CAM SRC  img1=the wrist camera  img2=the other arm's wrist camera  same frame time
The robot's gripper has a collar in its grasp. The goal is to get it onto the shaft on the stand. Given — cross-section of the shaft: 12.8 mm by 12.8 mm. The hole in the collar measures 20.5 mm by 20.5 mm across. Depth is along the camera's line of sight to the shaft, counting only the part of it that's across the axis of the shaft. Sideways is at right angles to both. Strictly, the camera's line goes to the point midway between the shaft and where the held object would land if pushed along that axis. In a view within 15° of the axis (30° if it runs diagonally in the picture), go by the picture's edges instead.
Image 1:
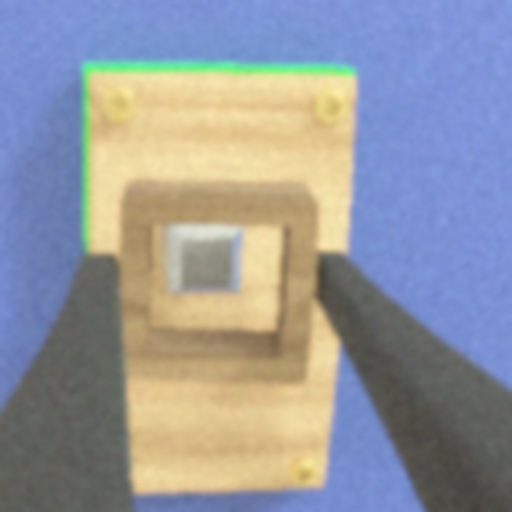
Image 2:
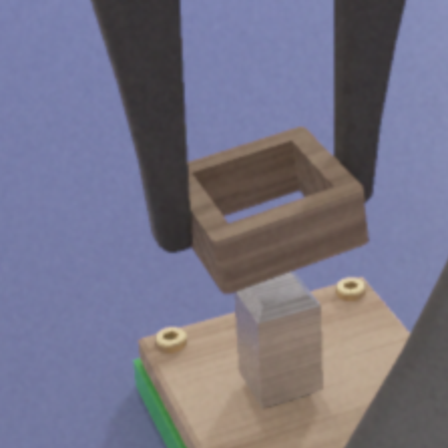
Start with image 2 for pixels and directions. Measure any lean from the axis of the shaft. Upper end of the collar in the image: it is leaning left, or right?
left
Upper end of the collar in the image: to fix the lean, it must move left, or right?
right
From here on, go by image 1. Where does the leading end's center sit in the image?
(215, 268)
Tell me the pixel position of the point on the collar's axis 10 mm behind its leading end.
(217, 289)
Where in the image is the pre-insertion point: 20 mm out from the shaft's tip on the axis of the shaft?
(221, 303)
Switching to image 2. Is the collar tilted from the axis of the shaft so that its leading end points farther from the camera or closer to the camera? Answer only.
farther
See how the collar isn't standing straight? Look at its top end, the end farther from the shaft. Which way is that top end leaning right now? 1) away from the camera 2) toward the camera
2
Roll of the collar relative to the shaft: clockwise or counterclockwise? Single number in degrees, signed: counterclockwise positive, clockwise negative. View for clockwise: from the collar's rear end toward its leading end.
0
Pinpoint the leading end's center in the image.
(270, 232)
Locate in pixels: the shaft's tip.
(276, 288)
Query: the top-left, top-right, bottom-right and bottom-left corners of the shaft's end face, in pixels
(246, 282), (289, 271), (307, 294), (263, 306)
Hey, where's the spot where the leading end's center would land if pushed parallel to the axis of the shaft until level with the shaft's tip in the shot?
(272, 281)
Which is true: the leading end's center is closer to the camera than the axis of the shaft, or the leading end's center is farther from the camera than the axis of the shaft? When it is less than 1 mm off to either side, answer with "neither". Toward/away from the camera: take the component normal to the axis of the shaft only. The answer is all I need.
farther
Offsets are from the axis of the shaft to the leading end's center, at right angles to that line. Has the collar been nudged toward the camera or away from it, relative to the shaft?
Away from it
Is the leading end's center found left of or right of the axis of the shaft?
left
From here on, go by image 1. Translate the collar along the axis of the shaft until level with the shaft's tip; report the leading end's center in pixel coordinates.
(207, 248)
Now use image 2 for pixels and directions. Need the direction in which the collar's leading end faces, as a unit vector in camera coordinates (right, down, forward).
[0.08, 0.89, 0.45]
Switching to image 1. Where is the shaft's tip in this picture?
(206, 263)
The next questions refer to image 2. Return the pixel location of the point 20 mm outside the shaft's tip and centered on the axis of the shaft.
(273, 197)
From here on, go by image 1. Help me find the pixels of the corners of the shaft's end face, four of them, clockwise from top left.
(181, 238), (233, 238), (231, 287), (180, 287)
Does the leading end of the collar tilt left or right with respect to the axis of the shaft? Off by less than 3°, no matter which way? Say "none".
right
